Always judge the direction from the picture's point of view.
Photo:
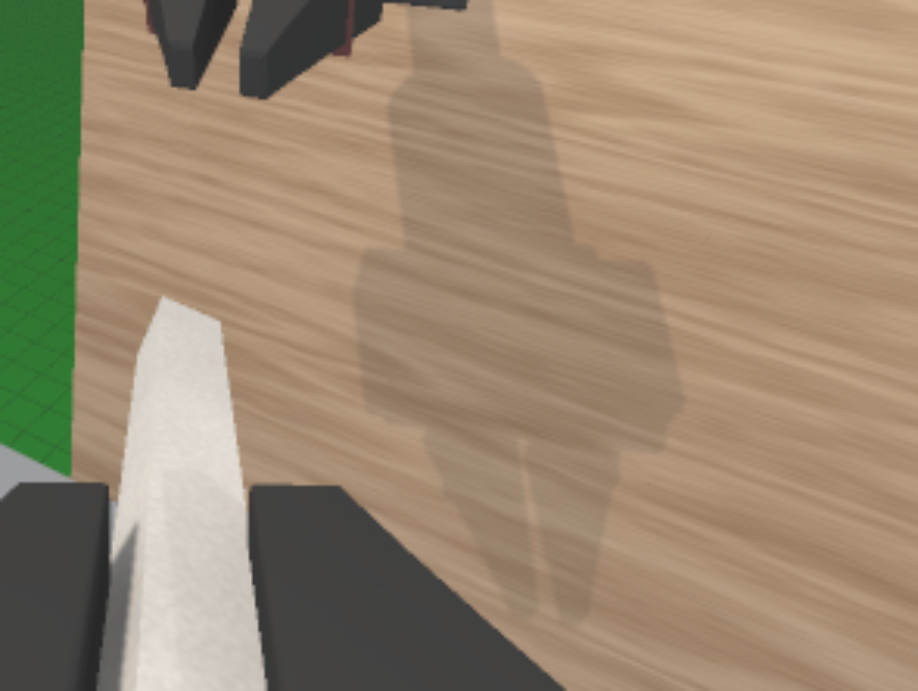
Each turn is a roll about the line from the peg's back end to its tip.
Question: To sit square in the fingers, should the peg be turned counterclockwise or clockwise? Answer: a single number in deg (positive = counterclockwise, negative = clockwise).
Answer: 22
